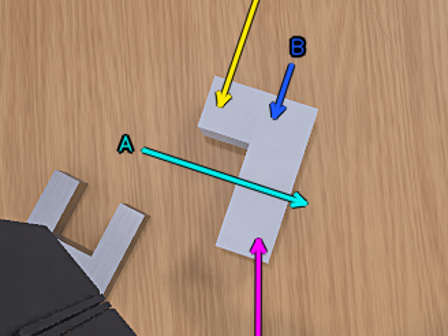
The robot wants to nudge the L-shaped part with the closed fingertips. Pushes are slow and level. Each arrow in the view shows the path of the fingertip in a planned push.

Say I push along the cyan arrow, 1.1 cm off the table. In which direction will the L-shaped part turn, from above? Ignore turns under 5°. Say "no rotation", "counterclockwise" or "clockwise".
counterclockwise

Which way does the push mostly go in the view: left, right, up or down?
right

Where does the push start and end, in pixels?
From (143, 150) to (304, 203)
